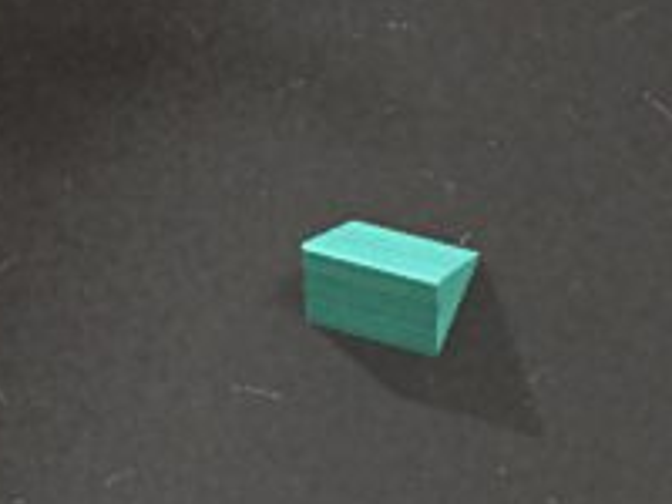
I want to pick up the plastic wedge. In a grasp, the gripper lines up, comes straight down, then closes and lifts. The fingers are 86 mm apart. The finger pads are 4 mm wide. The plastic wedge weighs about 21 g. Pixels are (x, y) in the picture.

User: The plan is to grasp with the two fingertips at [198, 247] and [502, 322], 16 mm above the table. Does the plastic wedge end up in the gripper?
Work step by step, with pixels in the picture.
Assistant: Way in: clear.
The fingers overlap it by 14 mm from their tips.
Width at the pads: 38 mm
Once gripped, the pads press on it head-on.
Weight: about 21 g
Center of mass: [387, 278], 10 mm horizontally from the middle of where it's gripped
The pads can hold that.
Answer: Yes.
